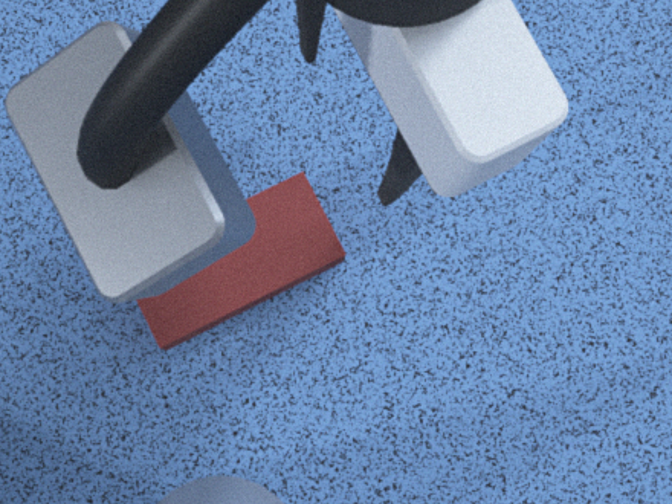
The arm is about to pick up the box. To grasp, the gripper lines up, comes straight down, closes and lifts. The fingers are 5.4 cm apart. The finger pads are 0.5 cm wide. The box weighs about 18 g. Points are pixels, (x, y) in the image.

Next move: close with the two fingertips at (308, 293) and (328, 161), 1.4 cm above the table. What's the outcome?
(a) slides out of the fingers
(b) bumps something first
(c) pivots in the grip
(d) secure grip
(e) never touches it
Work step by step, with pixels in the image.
Way in: clear.
The fingers overlap it by 1.0 cm from their tips.
They meet a corner or a slope.
That's too steep for friction to hold.
Answer: a
